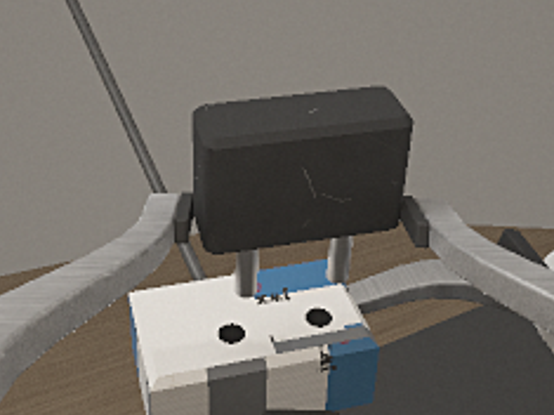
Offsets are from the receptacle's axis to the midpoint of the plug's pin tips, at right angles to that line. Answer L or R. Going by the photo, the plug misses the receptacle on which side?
R
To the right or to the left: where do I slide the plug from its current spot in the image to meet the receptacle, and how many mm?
To the left, 3 mm
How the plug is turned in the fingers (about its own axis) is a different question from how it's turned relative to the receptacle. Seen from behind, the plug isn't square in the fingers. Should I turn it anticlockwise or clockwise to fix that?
clockwise
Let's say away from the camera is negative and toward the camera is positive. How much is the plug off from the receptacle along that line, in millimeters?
+2 mm
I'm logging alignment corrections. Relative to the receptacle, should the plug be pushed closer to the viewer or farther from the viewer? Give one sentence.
It should be pushed farther from the viewer.
